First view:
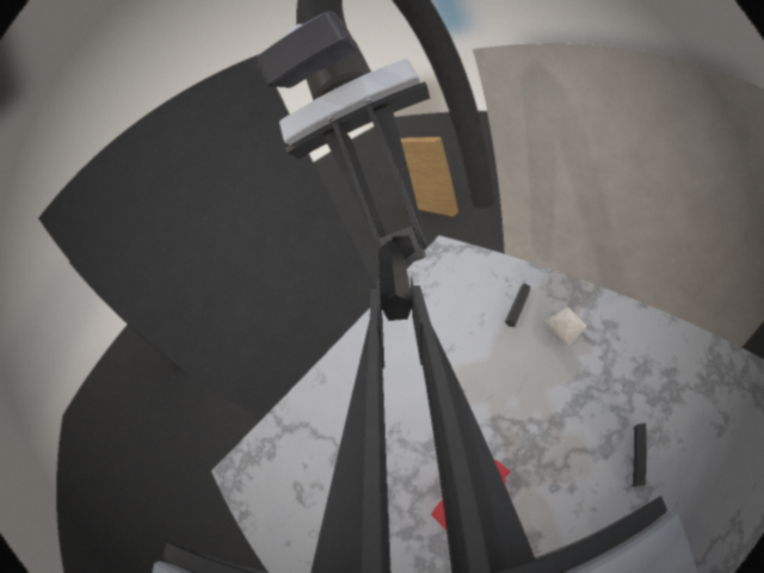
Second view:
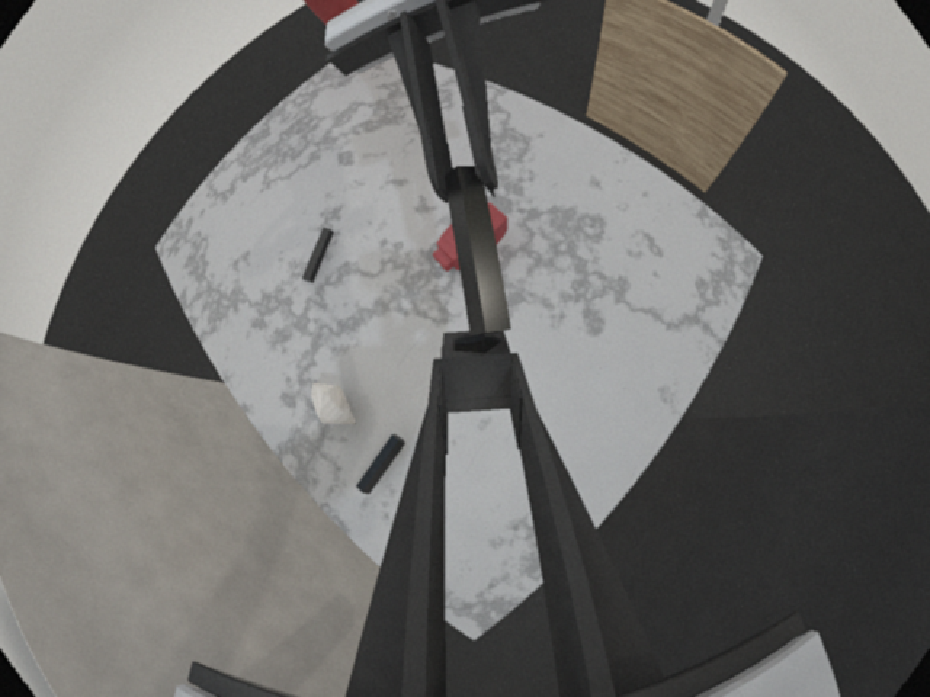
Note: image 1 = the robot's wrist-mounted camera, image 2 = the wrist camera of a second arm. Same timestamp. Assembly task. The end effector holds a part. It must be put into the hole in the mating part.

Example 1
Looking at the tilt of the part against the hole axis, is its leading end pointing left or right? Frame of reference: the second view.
right
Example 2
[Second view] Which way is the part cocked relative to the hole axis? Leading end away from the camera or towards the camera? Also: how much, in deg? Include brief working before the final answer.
If it were straight, the part would be seen about 67° from end-on
It's seen about 92° from end-on
Its back end leans 92 - 67 = 25° away from the camera, so its leading end points towards the camera
So: towards, 25 deg
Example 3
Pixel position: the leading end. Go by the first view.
(390, 251)
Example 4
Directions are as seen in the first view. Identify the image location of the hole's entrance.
(401, 248)
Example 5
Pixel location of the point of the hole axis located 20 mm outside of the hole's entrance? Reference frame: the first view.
(395, 249)
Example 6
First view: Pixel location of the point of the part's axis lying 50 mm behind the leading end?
(395, 291)
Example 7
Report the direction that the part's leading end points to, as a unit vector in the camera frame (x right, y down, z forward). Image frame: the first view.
[-0.02, -0.52, 0.85]
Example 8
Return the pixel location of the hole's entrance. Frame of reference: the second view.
(474, 342)
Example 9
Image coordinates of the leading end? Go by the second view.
(492, 332)
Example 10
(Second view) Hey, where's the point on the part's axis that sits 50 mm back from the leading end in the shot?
(470, 208)
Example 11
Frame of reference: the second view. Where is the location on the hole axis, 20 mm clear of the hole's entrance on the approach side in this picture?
(471, 291)
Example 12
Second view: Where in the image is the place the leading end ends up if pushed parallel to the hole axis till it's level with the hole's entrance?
(492, 341)
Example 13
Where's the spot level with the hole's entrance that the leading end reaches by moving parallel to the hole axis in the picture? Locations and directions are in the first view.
(391, 251)
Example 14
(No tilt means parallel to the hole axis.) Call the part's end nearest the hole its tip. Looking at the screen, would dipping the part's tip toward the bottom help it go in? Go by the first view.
Yes
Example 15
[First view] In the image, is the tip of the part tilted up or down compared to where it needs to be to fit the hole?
up
